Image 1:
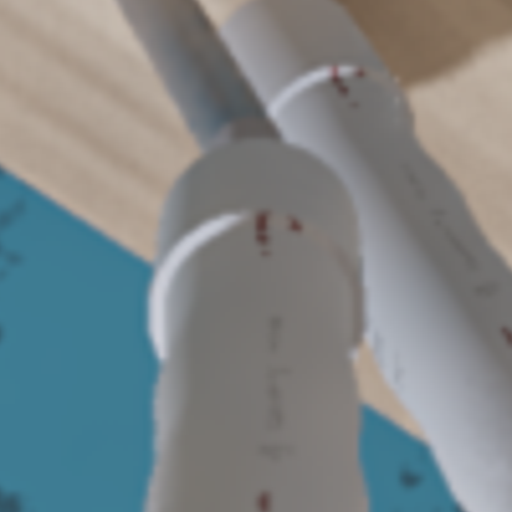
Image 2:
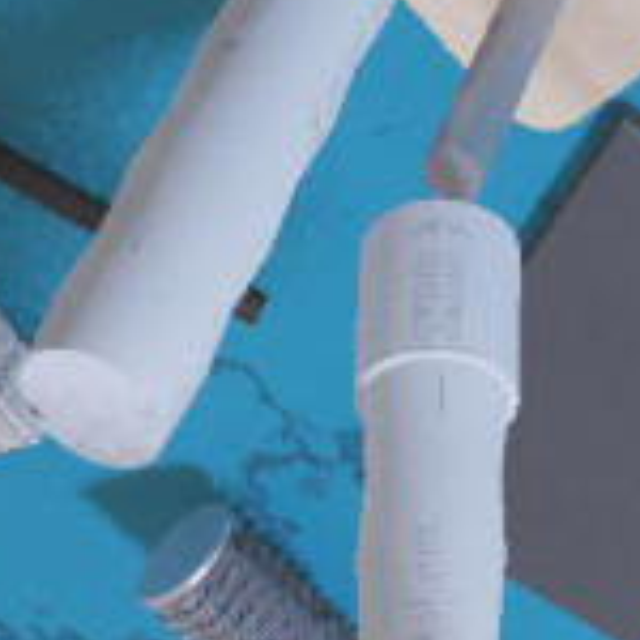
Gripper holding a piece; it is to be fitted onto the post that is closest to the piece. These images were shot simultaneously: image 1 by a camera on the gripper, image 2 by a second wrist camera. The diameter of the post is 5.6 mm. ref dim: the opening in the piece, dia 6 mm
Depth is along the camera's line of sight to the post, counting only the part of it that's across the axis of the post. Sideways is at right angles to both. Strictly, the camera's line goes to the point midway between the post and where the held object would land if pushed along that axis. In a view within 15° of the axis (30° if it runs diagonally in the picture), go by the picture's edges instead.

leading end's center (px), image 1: (258, 235)
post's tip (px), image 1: (246, 152)
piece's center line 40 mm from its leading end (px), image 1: (257, 490)
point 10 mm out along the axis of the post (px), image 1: (288, 221)
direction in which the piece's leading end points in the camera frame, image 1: [0.02, -0.52, 0.85]
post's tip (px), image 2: (452, 175)
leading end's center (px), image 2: (440, 253)
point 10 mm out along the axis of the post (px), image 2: (417, 252)
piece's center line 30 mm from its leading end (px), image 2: (430, 569)
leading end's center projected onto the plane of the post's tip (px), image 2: (475, 174)
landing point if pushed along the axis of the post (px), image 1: (217, 164)

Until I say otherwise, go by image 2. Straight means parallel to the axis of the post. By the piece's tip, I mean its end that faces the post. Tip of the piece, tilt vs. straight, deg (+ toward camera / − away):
4°

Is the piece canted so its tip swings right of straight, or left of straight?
Left

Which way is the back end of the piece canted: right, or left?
It's canted right.

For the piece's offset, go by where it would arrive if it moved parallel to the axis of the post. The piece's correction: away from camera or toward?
Away from the camera.

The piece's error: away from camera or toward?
Toward the camera.
